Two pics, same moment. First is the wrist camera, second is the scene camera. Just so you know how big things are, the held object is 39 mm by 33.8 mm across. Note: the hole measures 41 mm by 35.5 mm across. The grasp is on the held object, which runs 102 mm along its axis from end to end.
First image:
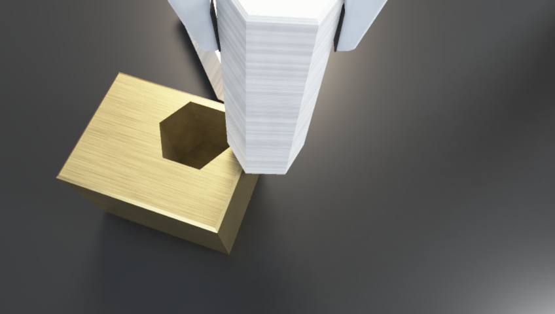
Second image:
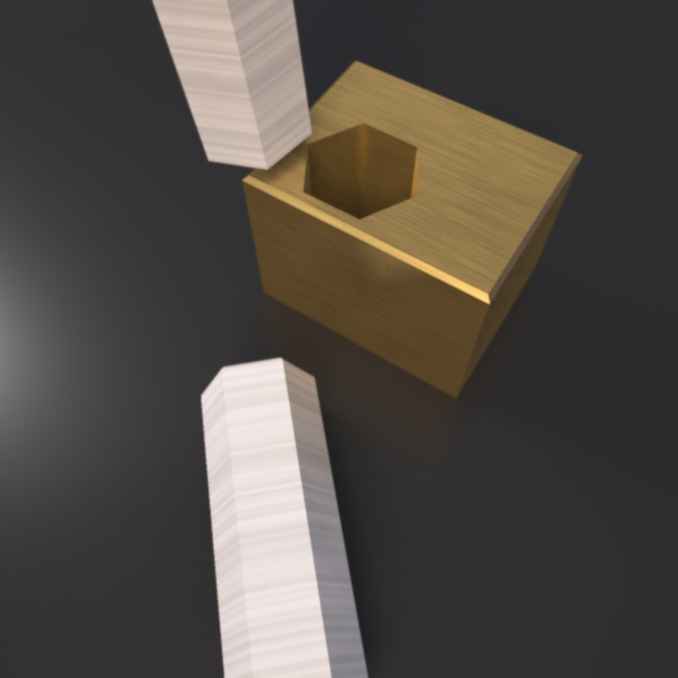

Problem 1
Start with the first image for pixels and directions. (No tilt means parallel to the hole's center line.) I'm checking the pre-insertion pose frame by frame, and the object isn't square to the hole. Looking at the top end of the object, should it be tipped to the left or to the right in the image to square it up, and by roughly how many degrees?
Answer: To the left, about 3°
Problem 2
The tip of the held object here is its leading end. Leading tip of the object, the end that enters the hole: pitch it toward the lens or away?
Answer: Away
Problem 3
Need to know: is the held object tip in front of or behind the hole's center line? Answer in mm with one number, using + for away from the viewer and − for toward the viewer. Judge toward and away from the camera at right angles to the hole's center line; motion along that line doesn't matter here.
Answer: -14.9
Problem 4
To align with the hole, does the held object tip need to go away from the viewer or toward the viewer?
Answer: Away
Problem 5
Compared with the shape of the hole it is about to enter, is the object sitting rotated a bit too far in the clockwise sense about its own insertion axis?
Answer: No
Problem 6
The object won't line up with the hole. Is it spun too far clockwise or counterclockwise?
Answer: It's spun 18° too far counterclockwise.
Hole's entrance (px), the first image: [194, 134]
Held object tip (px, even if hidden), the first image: [265, 144]
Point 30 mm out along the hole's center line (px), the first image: [183, 105]
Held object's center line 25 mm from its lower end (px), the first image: [268, 119]
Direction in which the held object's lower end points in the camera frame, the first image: [-0.07, 0.44, 0.90]
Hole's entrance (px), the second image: [361, 169]
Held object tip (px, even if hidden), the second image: [254, 128]
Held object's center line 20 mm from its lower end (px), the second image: [242, 78]
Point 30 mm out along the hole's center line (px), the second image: [363, 91]
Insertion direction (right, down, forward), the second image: [0.01, 0.49, 0.87]
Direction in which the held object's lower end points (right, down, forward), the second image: [0.07, 0.45, 0.89]
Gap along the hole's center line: 2.4 mm
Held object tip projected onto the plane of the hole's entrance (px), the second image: [255, 133]
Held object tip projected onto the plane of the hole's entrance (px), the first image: [265, 146]
